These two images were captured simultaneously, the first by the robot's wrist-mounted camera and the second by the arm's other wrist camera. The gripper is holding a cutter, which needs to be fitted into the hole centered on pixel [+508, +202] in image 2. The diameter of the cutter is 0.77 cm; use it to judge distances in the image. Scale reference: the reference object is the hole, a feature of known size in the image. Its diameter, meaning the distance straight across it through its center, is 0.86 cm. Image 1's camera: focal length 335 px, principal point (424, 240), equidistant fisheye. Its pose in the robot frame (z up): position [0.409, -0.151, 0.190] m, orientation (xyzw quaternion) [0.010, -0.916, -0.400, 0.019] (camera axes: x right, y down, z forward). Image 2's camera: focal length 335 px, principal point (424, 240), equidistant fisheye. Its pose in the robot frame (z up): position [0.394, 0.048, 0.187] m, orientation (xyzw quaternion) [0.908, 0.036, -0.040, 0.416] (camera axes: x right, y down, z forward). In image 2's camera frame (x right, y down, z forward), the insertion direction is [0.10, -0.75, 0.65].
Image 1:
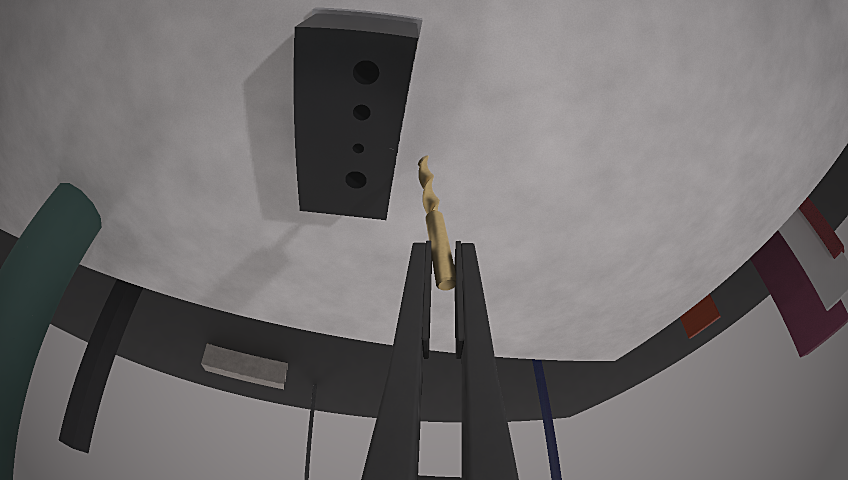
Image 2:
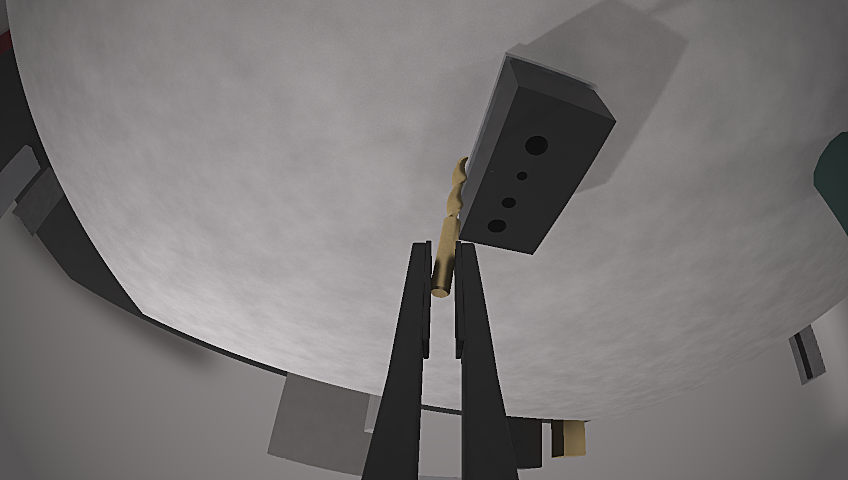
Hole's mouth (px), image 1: (361, 112)
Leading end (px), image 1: (423, 160)
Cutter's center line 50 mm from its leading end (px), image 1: (435, 226)
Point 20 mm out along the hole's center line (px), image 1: (355, 132)
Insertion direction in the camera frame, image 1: [-0.03, -0.73, 0.68]
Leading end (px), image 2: (462, 160)
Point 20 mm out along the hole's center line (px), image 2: (511, 227)
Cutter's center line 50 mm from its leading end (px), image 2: (450, 231)
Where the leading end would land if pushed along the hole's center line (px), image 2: (462, 158)
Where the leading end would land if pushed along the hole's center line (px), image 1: (423, 158)
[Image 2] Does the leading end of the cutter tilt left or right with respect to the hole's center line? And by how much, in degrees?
Right, 5°
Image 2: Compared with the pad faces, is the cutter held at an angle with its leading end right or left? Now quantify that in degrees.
Right, 8°
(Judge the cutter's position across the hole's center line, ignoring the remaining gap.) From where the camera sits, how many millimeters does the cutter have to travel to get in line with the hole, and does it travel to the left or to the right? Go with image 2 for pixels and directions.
24.3 mm, to the right
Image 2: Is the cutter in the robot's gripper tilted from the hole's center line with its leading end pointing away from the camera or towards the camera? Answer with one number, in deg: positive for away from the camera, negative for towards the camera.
0
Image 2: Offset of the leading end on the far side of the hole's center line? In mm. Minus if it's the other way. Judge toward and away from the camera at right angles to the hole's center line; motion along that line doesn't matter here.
-32.9
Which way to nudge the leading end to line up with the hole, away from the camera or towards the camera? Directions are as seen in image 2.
Away
